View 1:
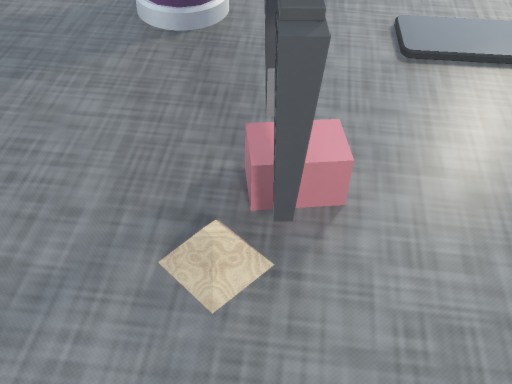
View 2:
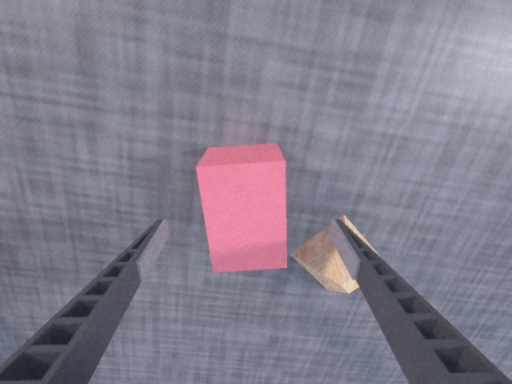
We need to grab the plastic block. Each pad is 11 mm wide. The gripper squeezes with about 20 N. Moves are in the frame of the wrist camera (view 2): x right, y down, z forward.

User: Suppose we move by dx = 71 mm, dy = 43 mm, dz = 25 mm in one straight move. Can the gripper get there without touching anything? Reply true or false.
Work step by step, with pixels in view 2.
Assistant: Path of the gripper's tip: [249, 227] to [355, 285]
Height above the table: 23 mm to 19 mm
After 31 mm, a finger hits the plastic block at [211, 261].
Answer: false
